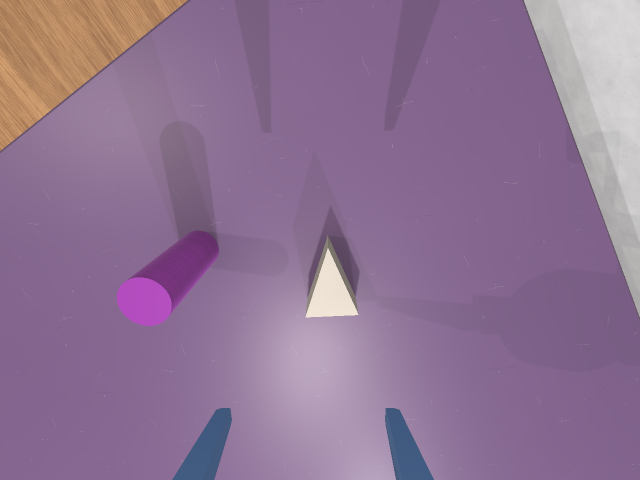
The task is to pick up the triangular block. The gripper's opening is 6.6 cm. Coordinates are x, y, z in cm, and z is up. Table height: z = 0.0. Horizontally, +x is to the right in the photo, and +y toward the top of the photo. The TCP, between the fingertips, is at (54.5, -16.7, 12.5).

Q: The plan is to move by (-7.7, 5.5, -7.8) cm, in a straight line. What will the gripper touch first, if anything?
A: The cylinder

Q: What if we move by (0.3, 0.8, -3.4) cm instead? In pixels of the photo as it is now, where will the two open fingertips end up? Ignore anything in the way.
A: (253, 349) and (380, 348)

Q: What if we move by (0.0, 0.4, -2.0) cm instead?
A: (241, 374) and (378, 373)

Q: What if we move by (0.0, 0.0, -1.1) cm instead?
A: (237, 394) and (381, 394)

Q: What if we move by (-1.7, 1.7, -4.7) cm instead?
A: (220, 318) and (341, 318)

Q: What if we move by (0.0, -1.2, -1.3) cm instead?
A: (240, 411) and (379, 411)

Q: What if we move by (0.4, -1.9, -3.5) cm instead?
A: (259, 389) and (380, 389)

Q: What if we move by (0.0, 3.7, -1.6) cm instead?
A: (234, 317) and (384, 316)
